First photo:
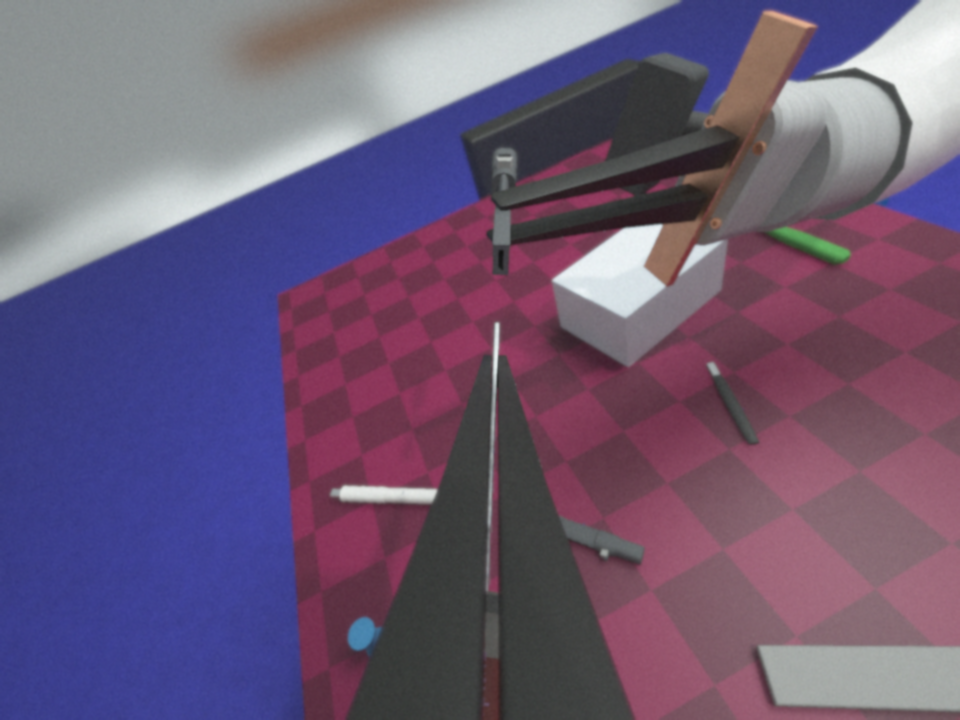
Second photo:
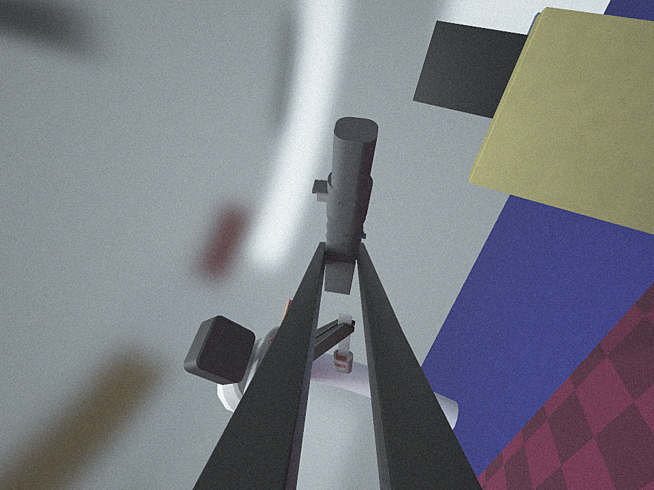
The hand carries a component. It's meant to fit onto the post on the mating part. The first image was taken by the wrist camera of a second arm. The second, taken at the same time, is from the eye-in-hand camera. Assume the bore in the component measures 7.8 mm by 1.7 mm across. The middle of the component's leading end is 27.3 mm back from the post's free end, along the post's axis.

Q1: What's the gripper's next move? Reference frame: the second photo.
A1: Tilt the component's back end 3° left, pivoting on its leading end. Shift the component 3.9 mm right. Then guide it straight on.
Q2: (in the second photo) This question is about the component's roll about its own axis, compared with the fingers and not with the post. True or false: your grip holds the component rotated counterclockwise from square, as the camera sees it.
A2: False
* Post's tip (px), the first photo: [496, 332]
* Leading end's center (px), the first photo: [500, 260]
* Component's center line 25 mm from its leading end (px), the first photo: [502, 220]
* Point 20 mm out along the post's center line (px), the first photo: [499, 285]
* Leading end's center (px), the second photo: [337, 288]
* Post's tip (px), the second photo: [345, 314]
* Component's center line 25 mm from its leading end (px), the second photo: [341, 255]
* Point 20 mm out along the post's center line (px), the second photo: [345, 296]
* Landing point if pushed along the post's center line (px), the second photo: [337, 314]
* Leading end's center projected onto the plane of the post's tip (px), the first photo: [498, 322]
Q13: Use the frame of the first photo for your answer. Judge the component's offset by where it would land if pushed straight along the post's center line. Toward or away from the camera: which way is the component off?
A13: Toward the camera
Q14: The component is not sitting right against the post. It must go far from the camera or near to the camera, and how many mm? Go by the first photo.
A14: Far from the camera, by 3.9 mm.
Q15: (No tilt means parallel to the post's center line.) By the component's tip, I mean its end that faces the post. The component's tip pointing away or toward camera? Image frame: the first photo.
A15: toward
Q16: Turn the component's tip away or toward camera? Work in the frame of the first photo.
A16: away
